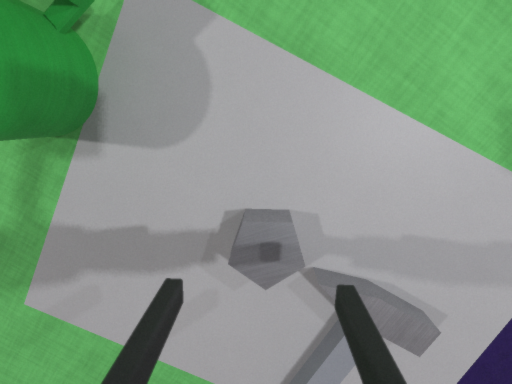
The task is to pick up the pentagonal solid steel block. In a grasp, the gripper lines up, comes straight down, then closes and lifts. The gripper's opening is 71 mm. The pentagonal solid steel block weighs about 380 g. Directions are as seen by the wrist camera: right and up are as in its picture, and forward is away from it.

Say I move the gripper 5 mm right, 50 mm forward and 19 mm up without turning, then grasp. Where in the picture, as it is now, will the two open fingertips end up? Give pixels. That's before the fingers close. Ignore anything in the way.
(211, 234) and (321, 238)

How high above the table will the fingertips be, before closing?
30 mm

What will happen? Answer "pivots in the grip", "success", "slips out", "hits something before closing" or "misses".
misses
